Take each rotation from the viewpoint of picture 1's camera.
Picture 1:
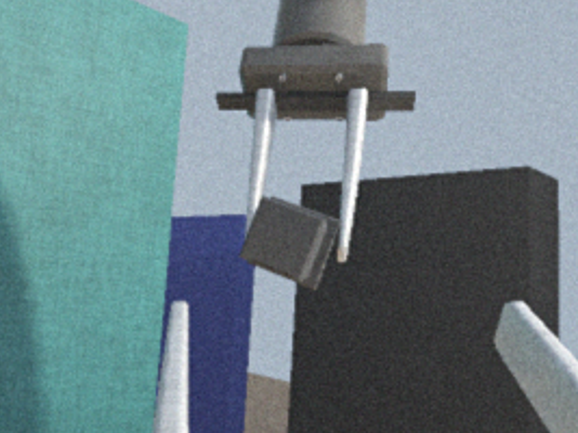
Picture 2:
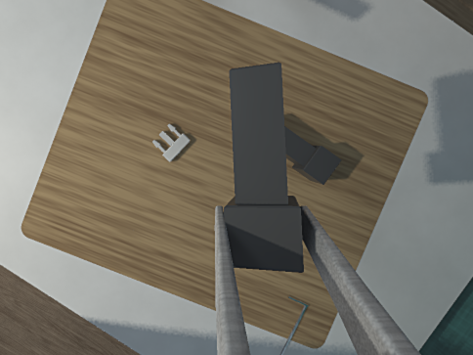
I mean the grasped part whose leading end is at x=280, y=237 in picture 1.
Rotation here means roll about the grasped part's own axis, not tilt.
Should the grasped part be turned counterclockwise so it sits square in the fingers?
Yes

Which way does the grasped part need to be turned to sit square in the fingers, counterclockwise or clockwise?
Counterclockwise
